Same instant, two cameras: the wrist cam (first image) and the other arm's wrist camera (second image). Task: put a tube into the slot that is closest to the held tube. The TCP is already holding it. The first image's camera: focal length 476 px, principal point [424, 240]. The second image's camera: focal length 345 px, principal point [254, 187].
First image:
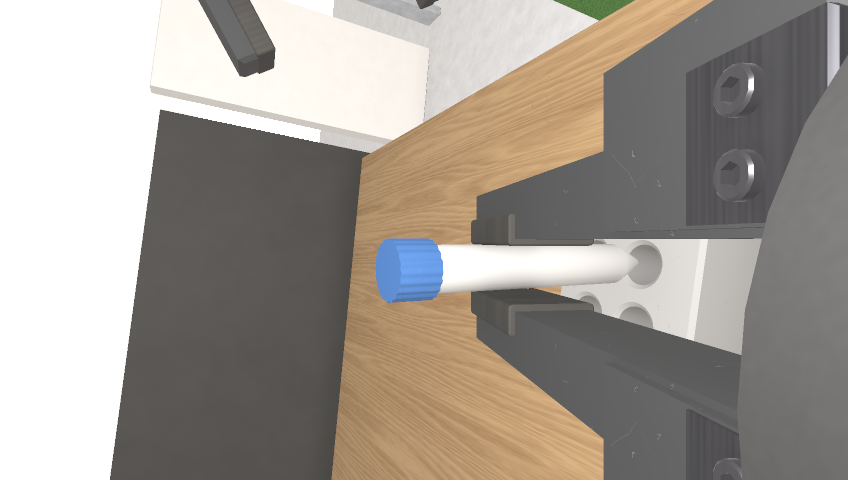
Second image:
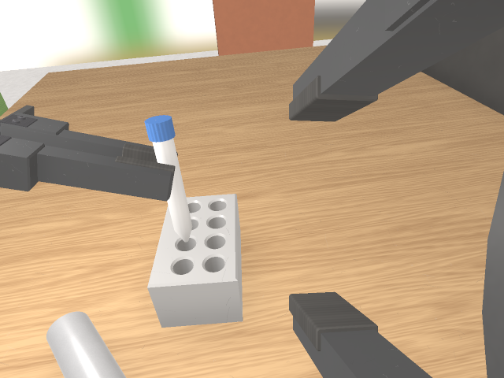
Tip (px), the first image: [634, 262]
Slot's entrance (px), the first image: [640, 264]
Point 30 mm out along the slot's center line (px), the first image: [582, 256]
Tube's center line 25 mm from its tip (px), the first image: [586, 264]
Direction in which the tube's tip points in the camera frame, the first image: [0.88, 0.00, 0.47]
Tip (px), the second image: [186, 240]
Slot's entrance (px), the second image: [186, 242]
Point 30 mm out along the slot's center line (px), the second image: [179, 214]
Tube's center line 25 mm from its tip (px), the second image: [180, 215]
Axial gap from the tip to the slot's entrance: 2.8 mm
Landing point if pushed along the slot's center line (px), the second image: [186, 243]
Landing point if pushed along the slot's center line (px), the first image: [639, 263]
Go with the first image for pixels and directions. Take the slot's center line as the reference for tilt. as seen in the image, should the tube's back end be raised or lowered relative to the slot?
it should be raised.
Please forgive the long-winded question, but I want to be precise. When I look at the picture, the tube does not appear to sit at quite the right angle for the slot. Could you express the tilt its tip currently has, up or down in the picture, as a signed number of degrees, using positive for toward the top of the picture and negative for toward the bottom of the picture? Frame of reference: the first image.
+6°
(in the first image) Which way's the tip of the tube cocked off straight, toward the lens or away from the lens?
Away
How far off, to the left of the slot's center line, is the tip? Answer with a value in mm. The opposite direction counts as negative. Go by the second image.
-0.3
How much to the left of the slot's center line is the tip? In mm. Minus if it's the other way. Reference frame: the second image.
-0.3
